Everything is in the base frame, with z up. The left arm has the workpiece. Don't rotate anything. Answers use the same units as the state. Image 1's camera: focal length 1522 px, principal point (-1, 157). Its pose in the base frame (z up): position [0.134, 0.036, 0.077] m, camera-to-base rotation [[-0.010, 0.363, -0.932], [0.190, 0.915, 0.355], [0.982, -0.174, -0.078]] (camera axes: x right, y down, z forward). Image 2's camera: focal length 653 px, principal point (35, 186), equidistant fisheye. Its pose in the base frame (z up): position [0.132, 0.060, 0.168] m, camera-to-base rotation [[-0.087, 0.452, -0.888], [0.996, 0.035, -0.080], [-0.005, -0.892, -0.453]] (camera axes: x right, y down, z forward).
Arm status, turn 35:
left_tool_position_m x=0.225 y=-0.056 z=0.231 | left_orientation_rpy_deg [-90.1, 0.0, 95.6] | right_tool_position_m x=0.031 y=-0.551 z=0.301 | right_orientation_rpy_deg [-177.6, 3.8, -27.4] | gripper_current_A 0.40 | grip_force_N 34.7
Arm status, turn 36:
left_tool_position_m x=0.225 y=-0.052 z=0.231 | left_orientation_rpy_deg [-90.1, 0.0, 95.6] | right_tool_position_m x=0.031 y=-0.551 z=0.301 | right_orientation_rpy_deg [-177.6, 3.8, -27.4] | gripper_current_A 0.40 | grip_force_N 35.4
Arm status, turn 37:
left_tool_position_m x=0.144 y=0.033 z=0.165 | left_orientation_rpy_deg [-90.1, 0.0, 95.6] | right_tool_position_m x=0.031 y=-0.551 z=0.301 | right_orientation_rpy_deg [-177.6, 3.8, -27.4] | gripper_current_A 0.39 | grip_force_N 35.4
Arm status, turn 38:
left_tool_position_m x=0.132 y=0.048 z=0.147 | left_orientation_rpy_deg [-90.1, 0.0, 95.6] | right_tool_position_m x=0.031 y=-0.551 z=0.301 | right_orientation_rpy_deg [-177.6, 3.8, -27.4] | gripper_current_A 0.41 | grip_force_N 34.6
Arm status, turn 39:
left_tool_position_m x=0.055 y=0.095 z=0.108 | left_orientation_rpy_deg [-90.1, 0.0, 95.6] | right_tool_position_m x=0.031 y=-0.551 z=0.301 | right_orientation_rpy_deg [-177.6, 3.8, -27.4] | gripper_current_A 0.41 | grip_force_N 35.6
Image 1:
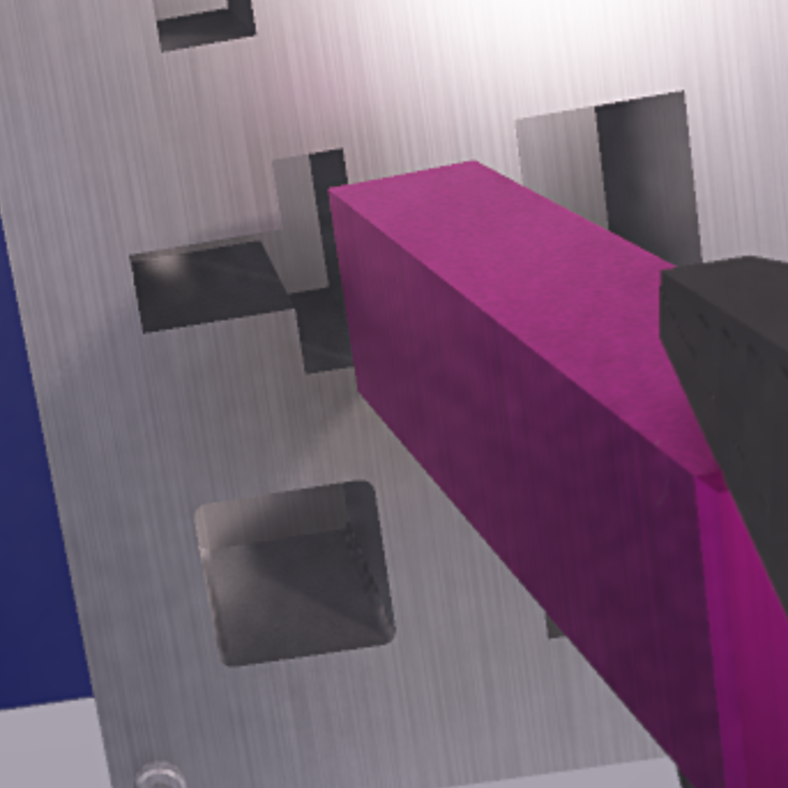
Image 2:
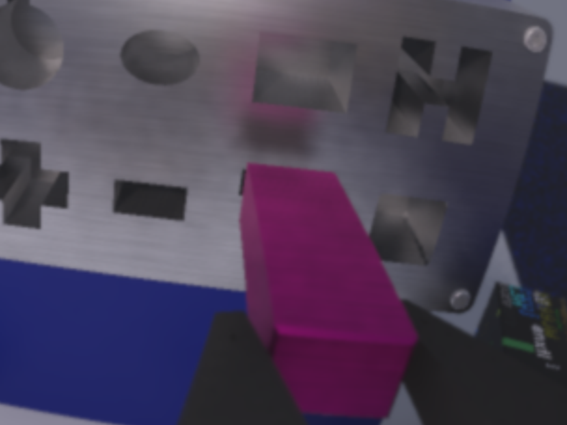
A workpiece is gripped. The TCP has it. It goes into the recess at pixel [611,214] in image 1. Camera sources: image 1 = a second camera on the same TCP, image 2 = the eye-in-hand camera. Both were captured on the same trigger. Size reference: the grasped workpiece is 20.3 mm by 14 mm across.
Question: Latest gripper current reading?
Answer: 0.41 A

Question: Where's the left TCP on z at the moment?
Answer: 0.108

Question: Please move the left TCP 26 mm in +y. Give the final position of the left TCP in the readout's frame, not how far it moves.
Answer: x=0.055 y=0.121 z=0.108

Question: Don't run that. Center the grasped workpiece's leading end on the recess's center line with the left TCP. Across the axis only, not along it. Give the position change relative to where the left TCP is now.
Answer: x=0.000 y=0.002 z=0.024
